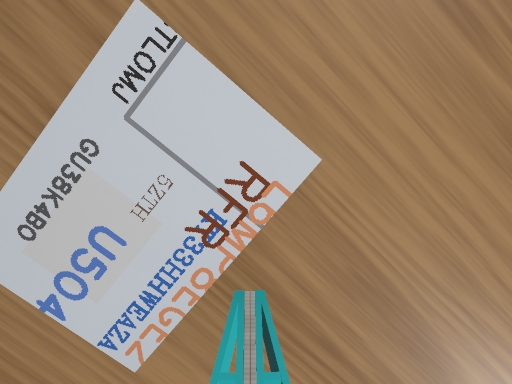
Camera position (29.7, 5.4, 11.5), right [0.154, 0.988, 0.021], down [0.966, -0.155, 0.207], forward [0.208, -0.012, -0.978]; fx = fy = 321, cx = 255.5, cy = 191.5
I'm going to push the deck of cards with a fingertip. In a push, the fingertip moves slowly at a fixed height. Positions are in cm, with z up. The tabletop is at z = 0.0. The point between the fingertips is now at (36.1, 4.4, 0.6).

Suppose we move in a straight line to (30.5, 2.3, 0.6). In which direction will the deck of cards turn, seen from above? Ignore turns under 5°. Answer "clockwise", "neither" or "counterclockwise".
counterclockwise
